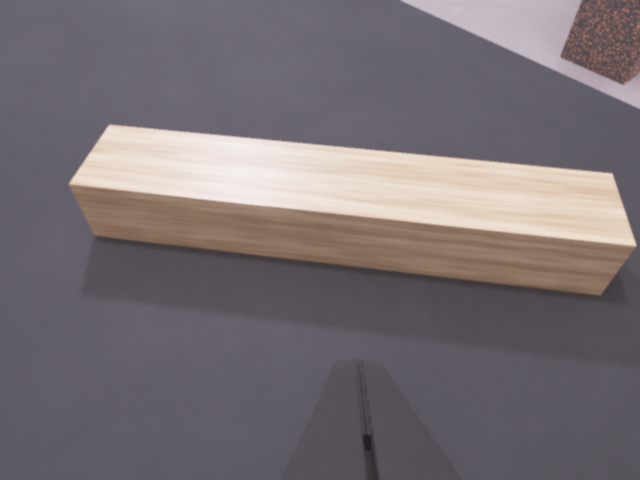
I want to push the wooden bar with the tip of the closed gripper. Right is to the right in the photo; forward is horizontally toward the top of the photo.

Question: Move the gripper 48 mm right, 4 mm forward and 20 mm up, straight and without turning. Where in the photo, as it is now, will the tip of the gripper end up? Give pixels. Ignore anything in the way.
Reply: [525, 321]

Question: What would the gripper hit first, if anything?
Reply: Nothing
